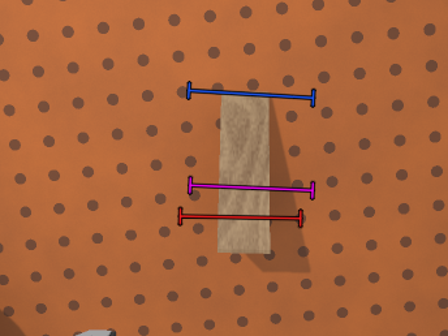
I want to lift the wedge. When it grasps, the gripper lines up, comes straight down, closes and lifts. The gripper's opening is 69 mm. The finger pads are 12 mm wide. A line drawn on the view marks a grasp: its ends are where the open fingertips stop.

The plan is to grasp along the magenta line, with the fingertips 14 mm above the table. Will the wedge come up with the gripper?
Yes.
